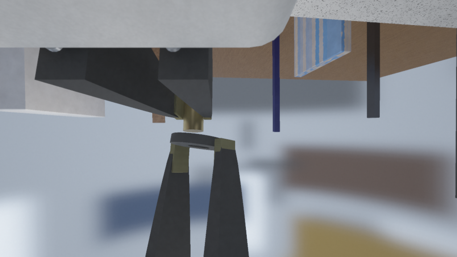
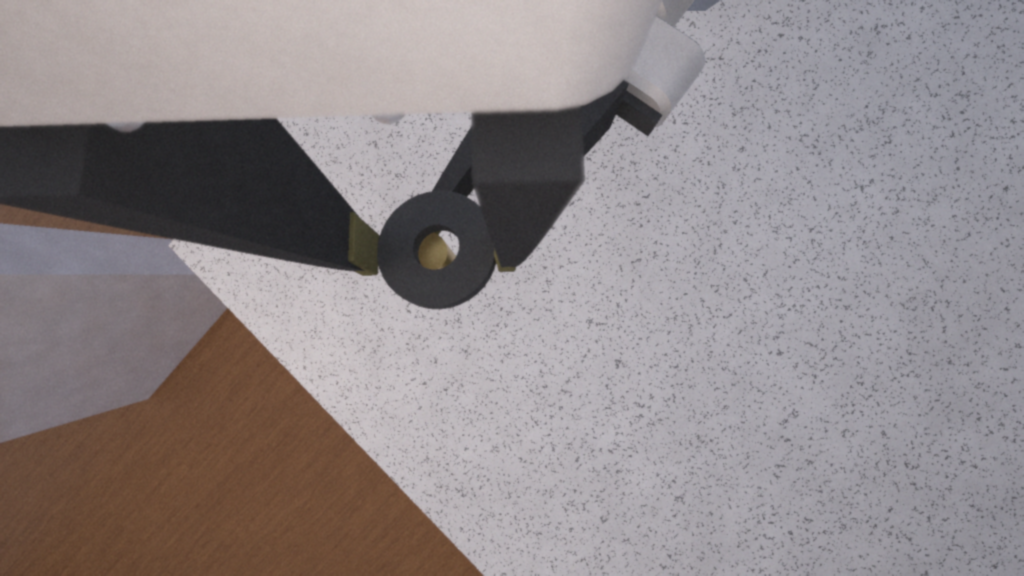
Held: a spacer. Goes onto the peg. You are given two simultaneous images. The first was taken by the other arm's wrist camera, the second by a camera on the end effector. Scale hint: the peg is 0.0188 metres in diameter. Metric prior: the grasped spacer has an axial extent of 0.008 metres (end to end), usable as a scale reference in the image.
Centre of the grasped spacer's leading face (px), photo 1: (200, 138)
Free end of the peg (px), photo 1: (193, 131)
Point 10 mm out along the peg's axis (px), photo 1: (192, 141)
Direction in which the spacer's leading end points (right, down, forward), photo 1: [0.12, -0.97, 0.20]
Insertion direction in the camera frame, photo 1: [0.00, -0.99, 0.16]
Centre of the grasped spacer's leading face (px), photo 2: (440, 252)
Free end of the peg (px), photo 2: (426, 251)
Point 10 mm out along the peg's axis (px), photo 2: (421, 247)
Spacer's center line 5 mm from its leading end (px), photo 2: (437, 248)
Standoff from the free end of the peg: 7.2 mm
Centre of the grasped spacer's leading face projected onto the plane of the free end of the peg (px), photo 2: (443, 255)
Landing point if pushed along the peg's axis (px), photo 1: (200, 130)
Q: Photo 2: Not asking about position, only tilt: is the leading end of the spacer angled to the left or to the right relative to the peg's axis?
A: Right
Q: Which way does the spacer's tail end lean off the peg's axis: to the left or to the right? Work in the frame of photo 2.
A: Left
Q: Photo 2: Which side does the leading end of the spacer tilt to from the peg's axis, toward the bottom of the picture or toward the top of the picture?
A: Down
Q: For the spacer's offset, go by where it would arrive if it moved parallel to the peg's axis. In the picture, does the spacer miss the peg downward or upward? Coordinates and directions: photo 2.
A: It misses downward in the picture.
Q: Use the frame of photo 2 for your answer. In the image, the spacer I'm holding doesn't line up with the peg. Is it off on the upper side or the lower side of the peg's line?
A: lower
